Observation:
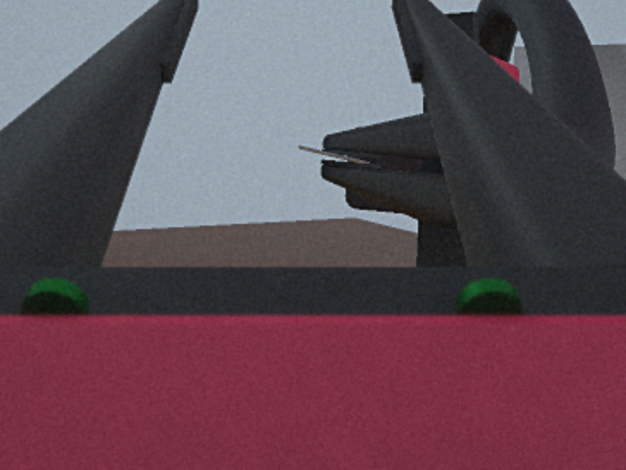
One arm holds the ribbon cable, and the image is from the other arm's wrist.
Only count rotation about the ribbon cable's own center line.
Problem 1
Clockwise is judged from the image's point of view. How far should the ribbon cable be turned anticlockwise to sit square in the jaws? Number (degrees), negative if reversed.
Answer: 8.6

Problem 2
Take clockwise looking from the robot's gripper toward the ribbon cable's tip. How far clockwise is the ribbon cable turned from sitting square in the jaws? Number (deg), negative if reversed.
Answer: -8.6

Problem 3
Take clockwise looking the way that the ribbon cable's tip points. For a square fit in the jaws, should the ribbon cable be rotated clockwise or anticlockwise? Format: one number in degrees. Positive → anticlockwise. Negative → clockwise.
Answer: -8.6
